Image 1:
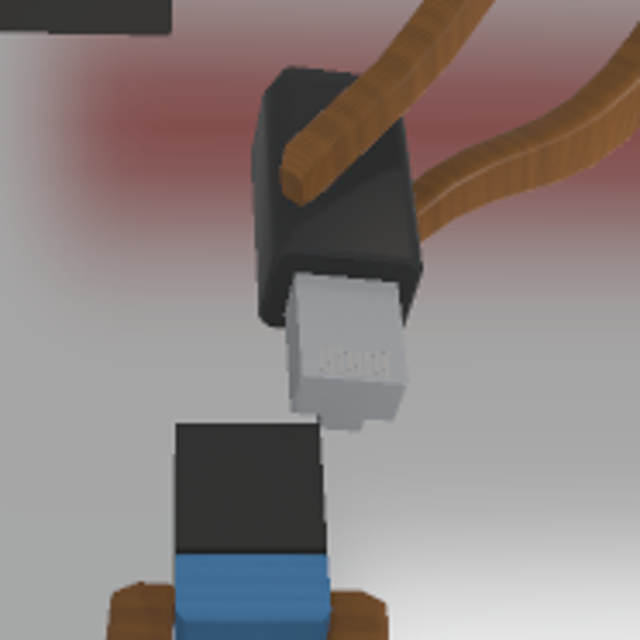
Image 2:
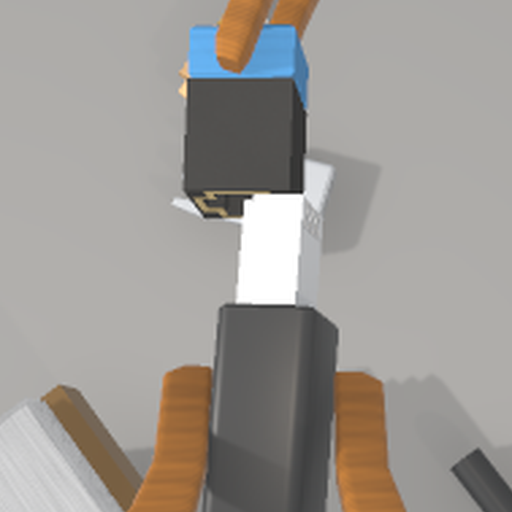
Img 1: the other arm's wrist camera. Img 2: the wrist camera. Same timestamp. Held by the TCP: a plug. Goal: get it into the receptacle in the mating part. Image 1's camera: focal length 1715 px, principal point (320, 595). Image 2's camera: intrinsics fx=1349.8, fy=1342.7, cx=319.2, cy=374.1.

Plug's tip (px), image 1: (349, 399)
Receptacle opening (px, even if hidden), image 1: (244, 464)
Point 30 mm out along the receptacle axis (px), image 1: (238, 260)
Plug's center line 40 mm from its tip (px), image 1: (327, 145)
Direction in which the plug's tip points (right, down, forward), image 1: [0.06, 0.83, -0.56]
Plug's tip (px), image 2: (289, 204)
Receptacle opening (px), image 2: (244, 204)
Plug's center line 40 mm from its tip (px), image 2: (266, 504)
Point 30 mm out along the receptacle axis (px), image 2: (235, 413)
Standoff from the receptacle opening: 2.9 mm
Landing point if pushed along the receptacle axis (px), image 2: (290, 183)
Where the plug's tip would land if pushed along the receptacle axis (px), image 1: (351, 421)
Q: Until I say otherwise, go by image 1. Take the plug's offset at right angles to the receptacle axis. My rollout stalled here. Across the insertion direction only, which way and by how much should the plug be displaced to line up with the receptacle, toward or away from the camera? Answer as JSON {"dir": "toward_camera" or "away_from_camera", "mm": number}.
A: {"dir": "away_from_camera", "mm": 6.8}
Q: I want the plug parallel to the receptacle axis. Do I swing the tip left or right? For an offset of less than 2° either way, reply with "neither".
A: neither
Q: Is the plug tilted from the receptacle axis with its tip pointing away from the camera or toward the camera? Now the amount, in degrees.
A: Toward, 2°
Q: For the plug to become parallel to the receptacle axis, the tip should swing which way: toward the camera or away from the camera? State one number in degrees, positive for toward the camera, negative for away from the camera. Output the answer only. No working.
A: -2
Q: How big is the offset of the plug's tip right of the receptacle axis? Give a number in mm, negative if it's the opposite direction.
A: 11.7
